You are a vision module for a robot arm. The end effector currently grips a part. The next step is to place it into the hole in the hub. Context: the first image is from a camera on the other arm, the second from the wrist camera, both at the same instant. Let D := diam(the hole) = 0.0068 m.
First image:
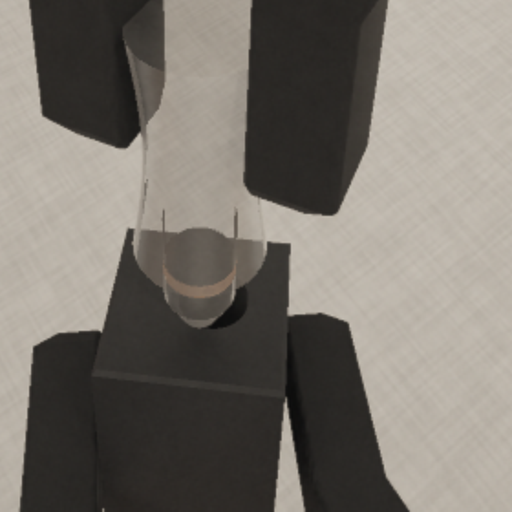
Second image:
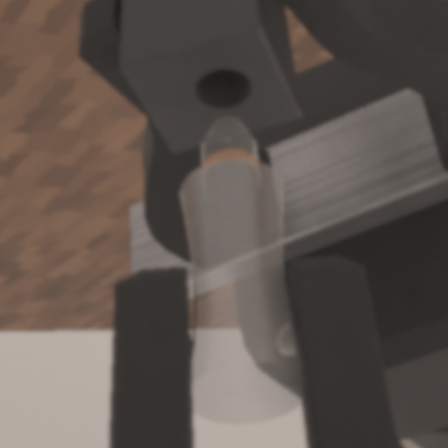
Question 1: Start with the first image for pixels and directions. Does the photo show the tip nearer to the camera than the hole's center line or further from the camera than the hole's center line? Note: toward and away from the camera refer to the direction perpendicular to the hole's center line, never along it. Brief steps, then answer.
The first image: tip at (199, 312), hole at (213, 297)
The second image: tip at (226, 124), hole at (223, 89)
Let g be the gap along the axis, d the offset away from the first image's camera, and s the offset to the right in the first image
s ≈ -1.3 mm
In the first image it looks -1.3 mm out along the axis: 0.61 g + 0.79 d + 0.01 s = -1.3
In the second image it looks 4.2 mm out along the axis: 0.74 g - 0.62 d - 0.25 s = 4.2
Solving: g = 2.4 mm, d = -3.4 mm
Final answer: Nearer

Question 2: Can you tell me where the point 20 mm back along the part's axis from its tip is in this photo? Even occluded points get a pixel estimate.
(200, 150)

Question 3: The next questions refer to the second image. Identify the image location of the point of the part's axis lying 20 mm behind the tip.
(238, 276)

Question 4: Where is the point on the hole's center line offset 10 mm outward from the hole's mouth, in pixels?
(228, 156)

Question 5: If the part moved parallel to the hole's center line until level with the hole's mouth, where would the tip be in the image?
(225, 109)

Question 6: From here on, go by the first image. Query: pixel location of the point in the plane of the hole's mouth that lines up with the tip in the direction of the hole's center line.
(199, 329)
